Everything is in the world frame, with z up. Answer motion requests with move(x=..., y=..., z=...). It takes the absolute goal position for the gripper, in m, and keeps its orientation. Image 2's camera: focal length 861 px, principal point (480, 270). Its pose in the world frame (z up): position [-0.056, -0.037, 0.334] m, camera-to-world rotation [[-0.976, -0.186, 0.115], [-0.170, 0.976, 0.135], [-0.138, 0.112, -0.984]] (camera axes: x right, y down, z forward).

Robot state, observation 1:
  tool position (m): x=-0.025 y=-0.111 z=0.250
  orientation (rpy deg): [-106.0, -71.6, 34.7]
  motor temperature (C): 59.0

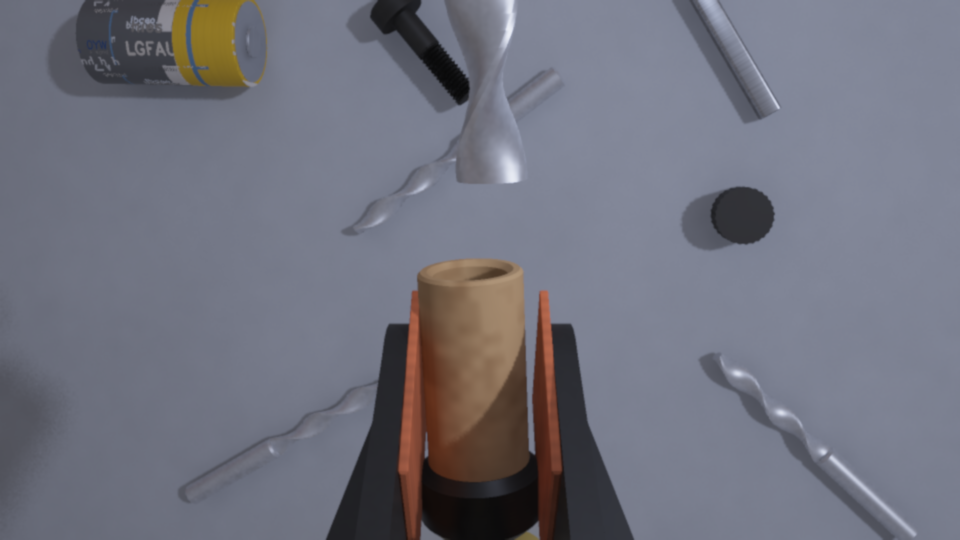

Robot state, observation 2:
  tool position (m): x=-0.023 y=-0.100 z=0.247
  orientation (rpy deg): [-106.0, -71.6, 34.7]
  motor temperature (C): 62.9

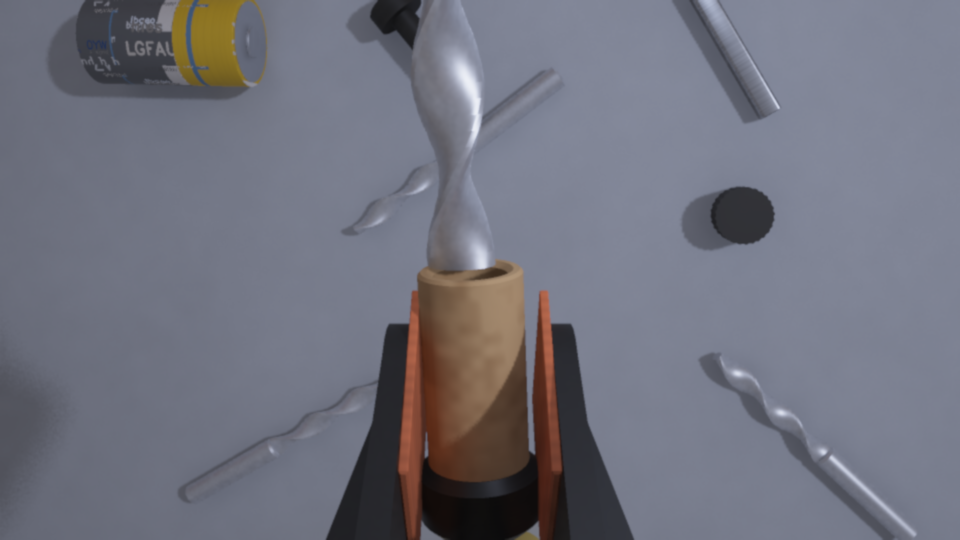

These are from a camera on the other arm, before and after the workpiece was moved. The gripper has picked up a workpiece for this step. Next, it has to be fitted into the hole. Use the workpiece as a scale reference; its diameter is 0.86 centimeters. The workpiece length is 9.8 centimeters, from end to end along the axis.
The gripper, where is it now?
x=-0.023 y=-0.100 z=0.247

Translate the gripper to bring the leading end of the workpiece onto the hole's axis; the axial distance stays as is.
move(x=-0.024, y=-0.100, z=0.248)

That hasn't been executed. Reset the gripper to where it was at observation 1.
move(x=-0.025, y=-0.111, z=0.250)
